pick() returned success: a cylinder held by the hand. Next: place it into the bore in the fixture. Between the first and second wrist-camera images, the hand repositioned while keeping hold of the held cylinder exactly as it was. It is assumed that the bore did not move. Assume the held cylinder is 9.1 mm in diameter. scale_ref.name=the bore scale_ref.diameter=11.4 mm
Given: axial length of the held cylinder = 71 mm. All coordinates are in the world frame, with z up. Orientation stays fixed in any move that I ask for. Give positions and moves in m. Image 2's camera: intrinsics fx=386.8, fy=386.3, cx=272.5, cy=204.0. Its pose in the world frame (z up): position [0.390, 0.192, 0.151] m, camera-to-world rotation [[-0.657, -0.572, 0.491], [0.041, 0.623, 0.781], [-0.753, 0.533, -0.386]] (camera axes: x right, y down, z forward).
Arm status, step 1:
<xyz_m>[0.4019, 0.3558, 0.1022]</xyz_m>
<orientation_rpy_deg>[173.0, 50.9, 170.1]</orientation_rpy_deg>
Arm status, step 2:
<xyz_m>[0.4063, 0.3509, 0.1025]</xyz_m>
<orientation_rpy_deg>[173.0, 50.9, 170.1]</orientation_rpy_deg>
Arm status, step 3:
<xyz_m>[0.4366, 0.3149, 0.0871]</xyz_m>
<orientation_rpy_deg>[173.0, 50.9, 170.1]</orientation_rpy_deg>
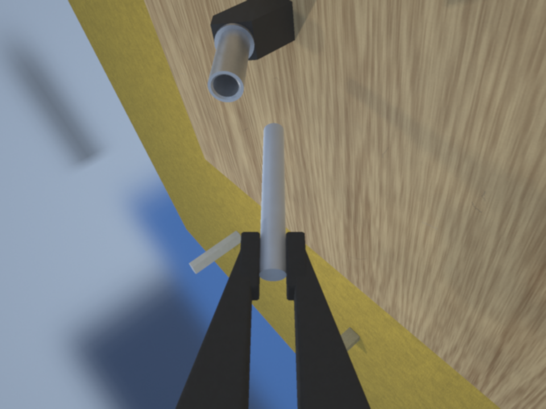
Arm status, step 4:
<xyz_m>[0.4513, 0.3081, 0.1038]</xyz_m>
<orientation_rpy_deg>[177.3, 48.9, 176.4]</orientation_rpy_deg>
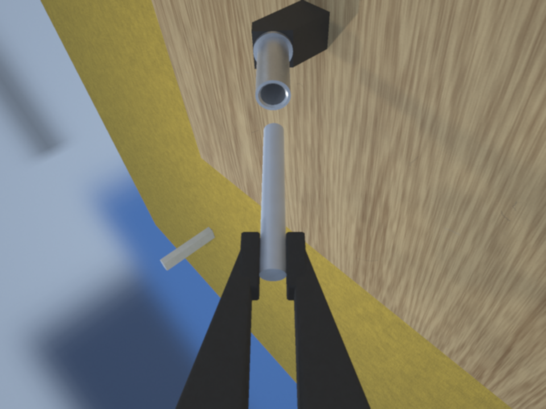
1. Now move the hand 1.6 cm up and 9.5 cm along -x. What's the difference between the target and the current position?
[-0.0950, 0.0000, 0.0160]
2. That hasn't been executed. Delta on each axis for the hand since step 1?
[0.0494, -0.0477, 0.0016]
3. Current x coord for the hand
0.4513
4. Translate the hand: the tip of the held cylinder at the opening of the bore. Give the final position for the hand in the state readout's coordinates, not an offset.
[0.4606, 0.2985, 0.0956]
